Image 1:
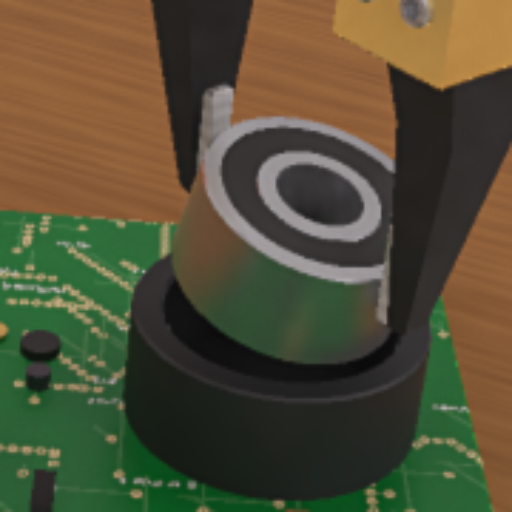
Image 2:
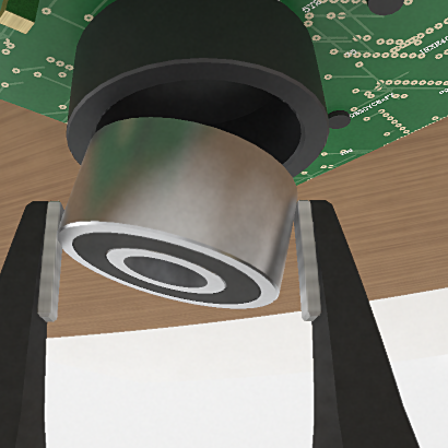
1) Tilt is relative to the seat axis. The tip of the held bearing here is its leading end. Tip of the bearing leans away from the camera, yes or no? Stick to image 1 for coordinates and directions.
Yes
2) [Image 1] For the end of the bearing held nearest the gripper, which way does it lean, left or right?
right
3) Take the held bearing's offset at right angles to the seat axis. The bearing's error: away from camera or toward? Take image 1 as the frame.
Toward the camera.
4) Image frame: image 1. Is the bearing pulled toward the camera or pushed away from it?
pulled
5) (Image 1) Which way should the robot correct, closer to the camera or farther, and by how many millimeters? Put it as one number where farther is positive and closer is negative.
+2 mm
